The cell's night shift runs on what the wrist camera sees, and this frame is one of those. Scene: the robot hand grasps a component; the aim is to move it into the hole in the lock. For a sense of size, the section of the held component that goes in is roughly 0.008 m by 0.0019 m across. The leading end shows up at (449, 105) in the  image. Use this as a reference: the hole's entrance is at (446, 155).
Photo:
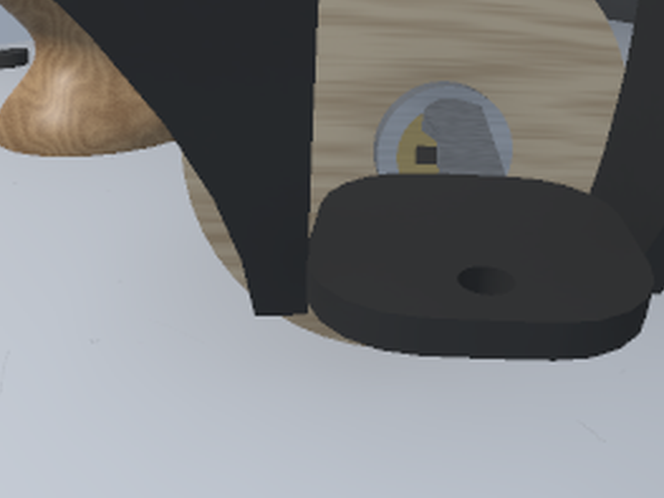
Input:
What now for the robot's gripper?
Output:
Swing the component's rear end 11 deg to the right, pivoting on its leading end. Shift the component 7.1 mm toward the bottom of the picture. Then guide it straight in.
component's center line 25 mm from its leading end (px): (461, 168)
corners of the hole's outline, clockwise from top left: (416, 145), (477, 146), (475, 164), (414, 164)
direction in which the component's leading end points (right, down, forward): [0.15, -0.40, 0.90]
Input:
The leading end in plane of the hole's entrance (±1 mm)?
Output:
yes
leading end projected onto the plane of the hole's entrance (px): (448, 104)
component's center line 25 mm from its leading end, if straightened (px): (507, 162)
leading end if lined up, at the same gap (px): (446, 156)
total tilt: 11 deg
